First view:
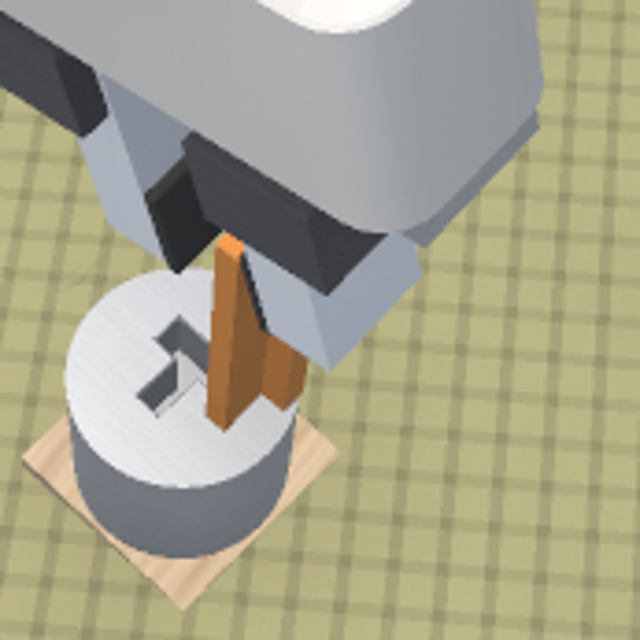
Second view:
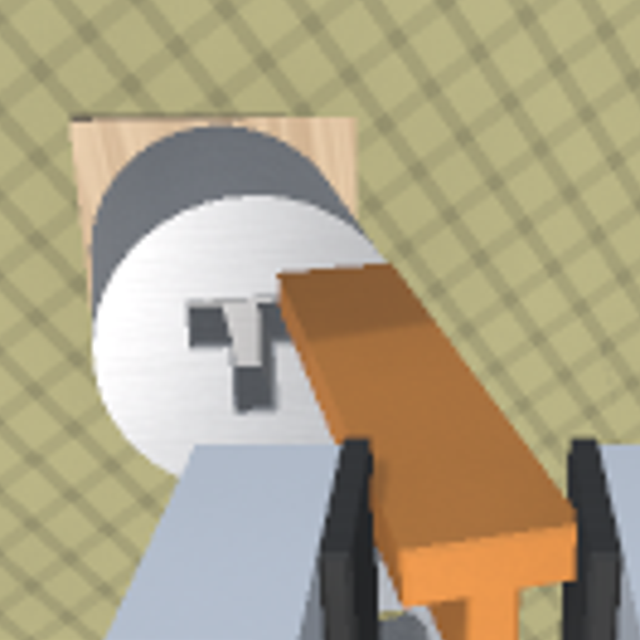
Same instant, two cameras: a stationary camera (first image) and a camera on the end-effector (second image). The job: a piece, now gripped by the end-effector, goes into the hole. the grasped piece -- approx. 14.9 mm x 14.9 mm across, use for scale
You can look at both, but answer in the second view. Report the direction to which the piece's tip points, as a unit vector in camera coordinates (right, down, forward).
[-0.28, -0.44, 0.85]
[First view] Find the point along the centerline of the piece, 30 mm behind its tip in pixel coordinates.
[250, 327]
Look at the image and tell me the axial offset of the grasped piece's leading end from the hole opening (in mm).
1.4 mm
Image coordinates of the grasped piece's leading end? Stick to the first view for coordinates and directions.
[243, 395]
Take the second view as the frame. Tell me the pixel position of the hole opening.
[253, 356]
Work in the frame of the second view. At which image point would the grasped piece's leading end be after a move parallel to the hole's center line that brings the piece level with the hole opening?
[335, 317]
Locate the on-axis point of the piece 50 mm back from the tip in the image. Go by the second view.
[431, 499]
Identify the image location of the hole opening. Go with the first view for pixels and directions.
[179, 375]
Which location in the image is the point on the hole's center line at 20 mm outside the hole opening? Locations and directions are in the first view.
[180, 331]
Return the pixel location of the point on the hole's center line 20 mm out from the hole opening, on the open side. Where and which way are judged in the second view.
[275, 420]
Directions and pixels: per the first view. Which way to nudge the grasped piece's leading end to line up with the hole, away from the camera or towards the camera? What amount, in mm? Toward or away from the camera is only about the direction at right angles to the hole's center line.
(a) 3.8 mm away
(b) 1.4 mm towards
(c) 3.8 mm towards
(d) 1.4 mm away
a
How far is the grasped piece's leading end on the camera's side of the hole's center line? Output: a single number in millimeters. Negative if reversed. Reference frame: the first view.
3.8
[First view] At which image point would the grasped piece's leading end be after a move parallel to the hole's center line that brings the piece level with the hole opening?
[243, 398]
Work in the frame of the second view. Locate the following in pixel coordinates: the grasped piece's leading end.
[337, 321]
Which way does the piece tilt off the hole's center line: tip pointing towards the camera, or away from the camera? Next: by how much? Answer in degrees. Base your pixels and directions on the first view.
Towards, 0.9°
